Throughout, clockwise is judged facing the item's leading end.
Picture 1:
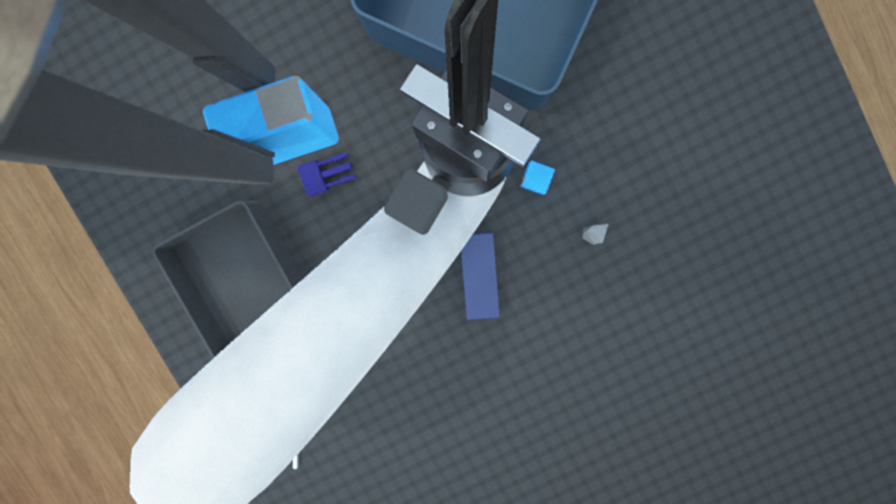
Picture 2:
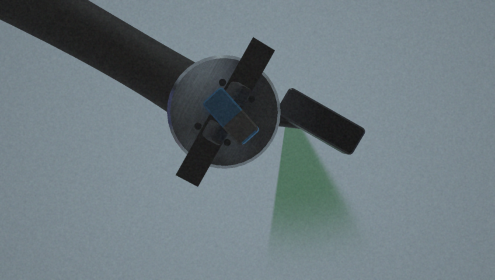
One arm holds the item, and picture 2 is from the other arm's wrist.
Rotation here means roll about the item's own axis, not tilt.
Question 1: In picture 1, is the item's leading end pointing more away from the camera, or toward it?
away

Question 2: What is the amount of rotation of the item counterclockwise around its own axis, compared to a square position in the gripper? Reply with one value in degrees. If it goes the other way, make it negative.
-18.7
